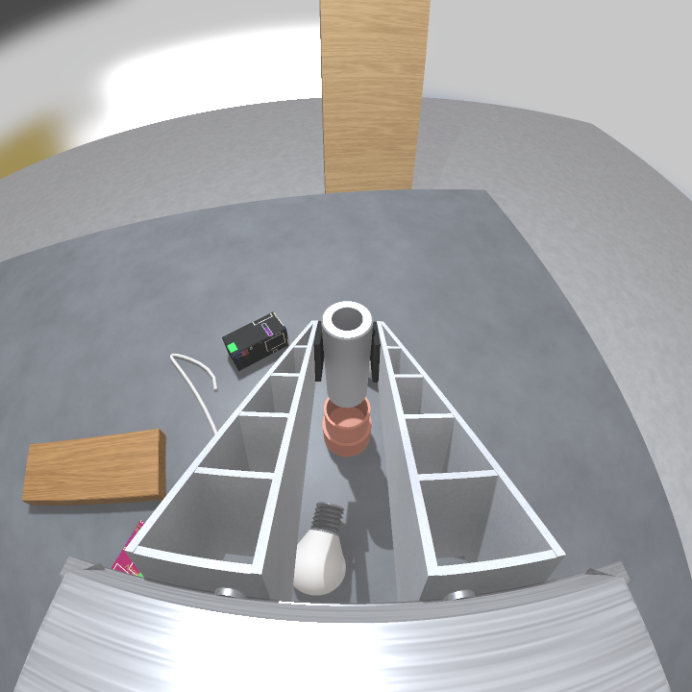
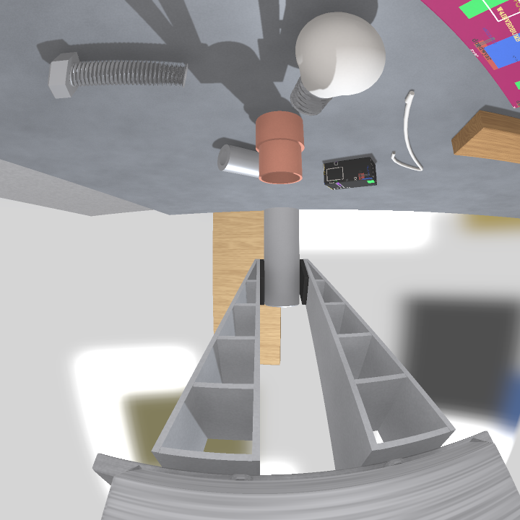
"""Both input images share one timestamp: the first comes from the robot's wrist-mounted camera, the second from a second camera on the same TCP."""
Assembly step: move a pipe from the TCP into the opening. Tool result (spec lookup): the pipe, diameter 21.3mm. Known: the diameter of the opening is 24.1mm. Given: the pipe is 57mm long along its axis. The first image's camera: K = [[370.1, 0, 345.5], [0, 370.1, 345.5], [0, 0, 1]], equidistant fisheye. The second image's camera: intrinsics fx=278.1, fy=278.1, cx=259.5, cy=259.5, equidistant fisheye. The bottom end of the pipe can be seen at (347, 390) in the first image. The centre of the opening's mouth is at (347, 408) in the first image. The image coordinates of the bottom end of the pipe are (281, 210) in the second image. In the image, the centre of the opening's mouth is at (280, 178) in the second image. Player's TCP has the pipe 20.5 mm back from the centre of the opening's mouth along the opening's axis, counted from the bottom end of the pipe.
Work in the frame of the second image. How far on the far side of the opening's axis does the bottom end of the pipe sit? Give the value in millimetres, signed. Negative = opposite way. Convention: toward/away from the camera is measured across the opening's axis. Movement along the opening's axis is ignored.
+0.1
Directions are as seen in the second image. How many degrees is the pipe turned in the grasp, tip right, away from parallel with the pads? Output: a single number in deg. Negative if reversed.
0
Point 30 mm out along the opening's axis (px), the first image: (347, 380)
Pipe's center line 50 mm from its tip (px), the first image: (347, 329)
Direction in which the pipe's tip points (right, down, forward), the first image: [0.00, 0.61, 0.79]
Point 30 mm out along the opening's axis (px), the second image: (281, 226)
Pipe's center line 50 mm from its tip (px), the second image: (281, 293)
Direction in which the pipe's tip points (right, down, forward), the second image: [0.00, -1.00, 0.01]
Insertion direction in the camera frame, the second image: [0.00, -1.00, 0.01]
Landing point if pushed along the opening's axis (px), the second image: (280, 178)
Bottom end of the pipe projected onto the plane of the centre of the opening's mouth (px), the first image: (346, 408)
